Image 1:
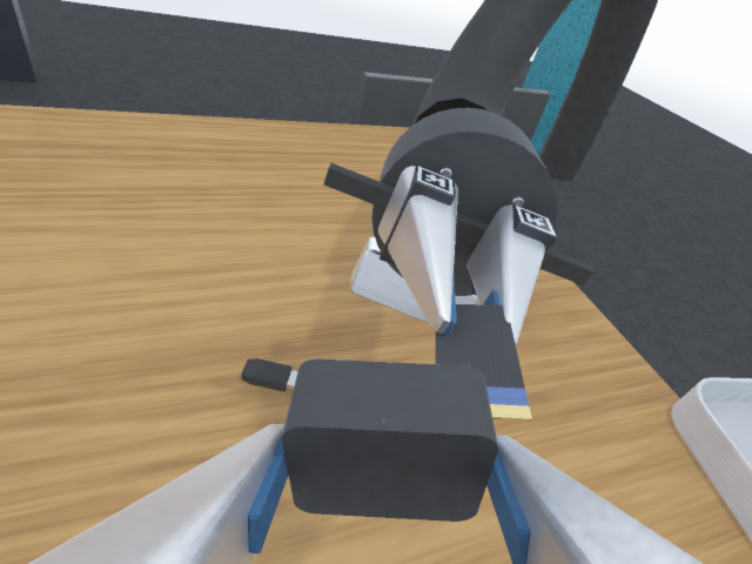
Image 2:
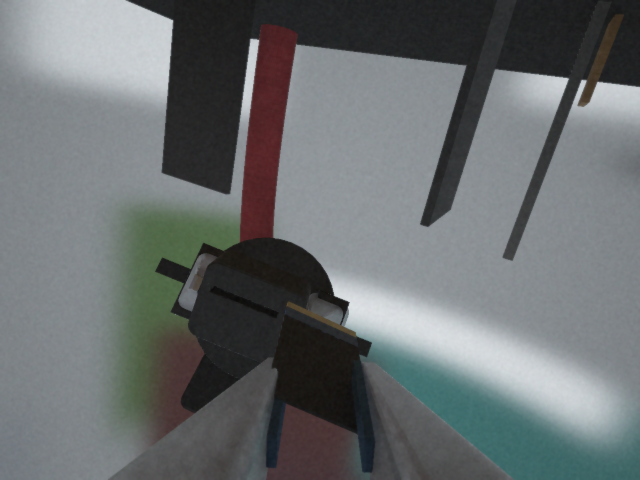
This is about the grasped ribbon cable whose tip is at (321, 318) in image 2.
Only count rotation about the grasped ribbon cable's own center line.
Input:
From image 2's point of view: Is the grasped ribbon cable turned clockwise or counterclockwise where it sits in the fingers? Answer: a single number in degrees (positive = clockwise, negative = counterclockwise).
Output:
23

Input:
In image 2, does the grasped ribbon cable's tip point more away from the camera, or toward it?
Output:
away
